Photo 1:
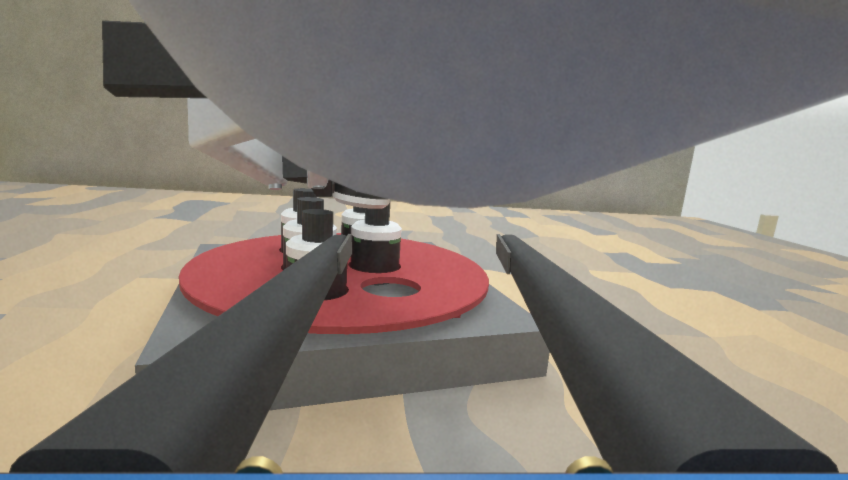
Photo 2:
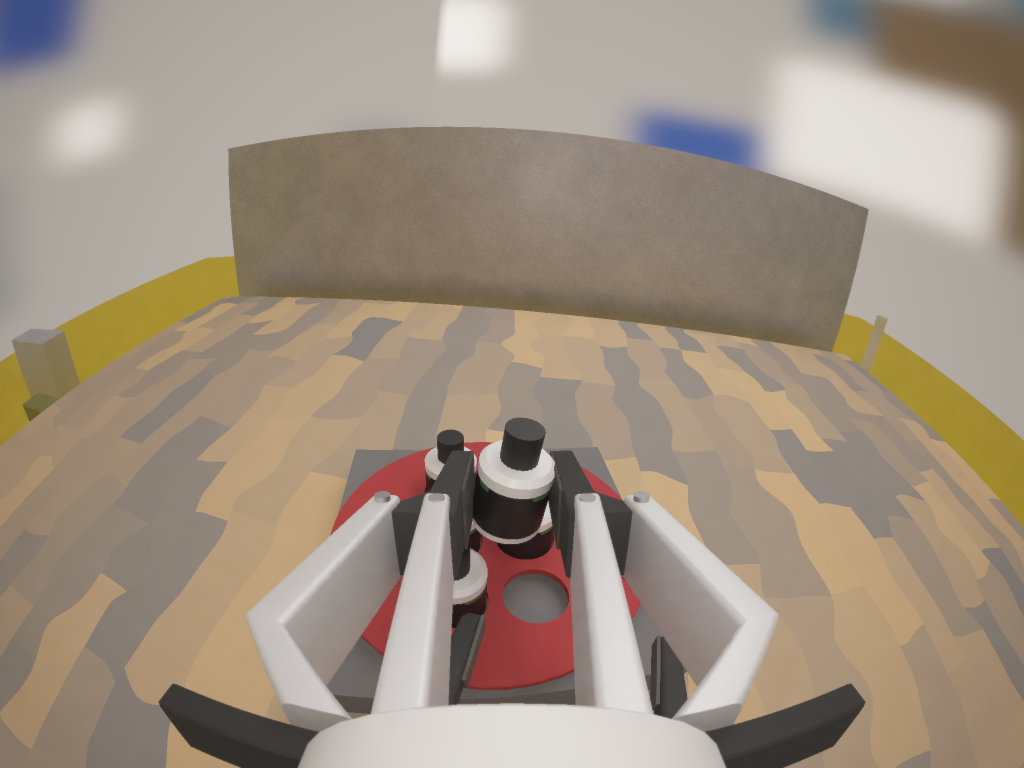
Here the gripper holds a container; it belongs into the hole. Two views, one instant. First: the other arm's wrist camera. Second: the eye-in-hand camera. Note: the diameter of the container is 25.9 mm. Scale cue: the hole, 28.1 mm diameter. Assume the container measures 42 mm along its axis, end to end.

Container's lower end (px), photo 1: (360,203)
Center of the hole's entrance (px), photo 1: (390,286)
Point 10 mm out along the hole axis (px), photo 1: (392,265)
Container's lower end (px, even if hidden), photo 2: (505,521)
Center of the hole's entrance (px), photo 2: (535,595)
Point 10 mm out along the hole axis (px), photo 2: (538,582)
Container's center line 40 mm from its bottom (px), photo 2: (524,434)
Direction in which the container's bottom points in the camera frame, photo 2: [-0.16, 0.87, 0.46]
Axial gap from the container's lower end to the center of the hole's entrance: 3.7 cm
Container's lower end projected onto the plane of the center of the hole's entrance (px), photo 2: (500,578)
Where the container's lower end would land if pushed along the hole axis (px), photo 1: (357,280)
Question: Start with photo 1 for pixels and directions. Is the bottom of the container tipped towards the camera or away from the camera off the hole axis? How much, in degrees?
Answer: Towards, 1°
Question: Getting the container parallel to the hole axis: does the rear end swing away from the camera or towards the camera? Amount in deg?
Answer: Towards, 1°
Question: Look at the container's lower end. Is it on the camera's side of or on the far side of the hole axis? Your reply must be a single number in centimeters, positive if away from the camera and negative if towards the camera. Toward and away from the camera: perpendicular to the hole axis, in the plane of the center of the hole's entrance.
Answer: 0.7
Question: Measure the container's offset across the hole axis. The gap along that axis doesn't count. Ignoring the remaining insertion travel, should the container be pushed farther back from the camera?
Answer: No.
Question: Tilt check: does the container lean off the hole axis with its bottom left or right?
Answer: Left
